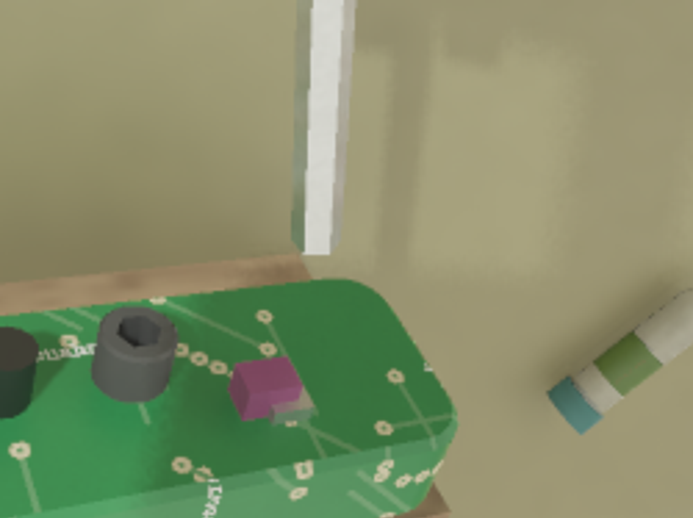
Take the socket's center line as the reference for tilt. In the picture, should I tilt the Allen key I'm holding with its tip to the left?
Yes

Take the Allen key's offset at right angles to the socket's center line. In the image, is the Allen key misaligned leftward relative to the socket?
No

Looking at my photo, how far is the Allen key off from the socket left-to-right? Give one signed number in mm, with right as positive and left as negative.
+14.2 mm

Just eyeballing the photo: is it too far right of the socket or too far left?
It's too far right.

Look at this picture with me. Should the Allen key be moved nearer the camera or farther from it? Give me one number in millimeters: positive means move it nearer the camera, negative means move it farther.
-4.1 mm

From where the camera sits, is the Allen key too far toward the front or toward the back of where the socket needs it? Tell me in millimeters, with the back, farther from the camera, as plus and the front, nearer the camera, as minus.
-4.1 mm

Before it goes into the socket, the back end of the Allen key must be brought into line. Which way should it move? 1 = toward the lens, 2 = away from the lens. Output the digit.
2

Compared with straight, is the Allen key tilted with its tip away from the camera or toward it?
It's tilted with its tip away from the camera.

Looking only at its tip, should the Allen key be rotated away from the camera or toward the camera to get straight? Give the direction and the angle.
Toward the camera, 7°

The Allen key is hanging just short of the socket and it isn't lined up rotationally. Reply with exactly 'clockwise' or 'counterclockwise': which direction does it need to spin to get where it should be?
counterclockwise

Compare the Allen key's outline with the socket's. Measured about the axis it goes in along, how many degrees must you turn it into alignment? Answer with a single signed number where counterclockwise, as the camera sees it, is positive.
+22 degrees

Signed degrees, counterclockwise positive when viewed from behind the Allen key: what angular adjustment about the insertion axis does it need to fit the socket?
+22
